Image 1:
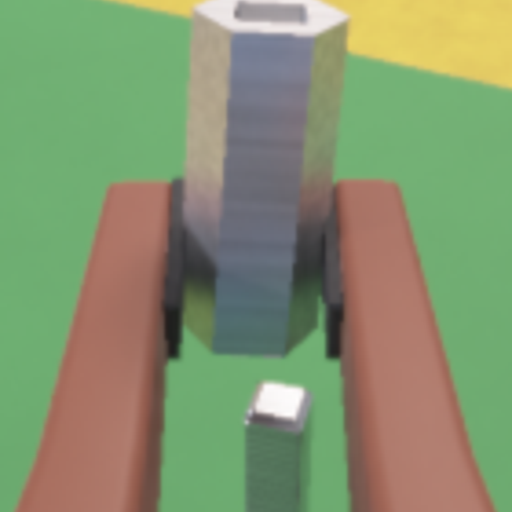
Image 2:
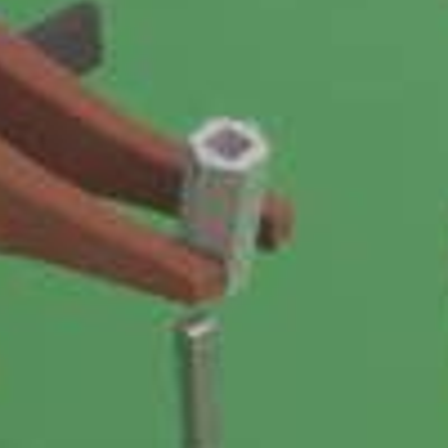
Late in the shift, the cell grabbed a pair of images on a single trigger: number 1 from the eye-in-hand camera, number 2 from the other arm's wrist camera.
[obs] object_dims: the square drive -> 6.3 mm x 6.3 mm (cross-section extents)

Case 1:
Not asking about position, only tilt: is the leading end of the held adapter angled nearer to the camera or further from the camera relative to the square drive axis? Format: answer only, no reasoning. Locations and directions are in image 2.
Further

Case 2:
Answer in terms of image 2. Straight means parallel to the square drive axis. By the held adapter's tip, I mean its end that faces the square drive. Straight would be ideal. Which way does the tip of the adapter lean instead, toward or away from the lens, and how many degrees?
Away from the lens, 11°

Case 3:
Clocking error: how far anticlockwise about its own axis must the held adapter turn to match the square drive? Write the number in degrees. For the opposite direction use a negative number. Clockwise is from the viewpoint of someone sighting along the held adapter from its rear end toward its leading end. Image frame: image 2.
-16

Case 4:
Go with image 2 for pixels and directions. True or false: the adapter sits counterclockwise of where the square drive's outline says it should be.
True.

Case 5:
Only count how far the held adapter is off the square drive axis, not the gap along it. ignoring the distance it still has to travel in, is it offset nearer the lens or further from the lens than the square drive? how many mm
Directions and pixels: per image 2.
further from the lens, 1.4 mm

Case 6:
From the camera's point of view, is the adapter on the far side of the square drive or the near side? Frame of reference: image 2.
The far side

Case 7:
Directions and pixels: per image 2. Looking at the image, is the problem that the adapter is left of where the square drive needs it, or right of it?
It's right of it.

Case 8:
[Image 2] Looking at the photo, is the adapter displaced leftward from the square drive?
No

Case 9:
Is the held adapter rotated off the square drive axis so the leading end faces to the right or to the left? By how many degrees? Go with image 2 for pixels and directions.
Left, 7 degrees
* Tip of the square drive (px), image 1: (279, 400)
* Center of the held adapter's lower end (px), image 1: (247, 326)
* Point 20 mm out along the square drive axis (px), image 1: (281, 257)
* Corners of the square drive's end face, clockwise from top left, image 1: (262, 379), (308, 388), (296, 422), (249, 412)
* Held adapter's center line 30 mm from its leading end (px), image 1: (268, 48)
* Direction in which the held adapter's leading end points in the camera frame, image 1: [-0.06, 0.88, 0.48]
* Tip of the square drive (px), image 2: (195, 319)
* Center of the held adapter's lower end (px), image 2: (211, 275)
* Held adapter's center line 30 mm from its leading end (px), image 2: (226, 158)
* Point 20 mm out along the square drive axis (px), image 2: (190, 233)
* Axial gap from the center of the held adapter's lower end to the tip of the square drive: 9.2 mm
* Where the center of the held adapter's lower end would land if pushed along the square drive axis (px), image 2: (212, 313)
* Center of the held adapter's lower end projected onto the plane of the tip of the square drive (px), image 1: (248, 388)
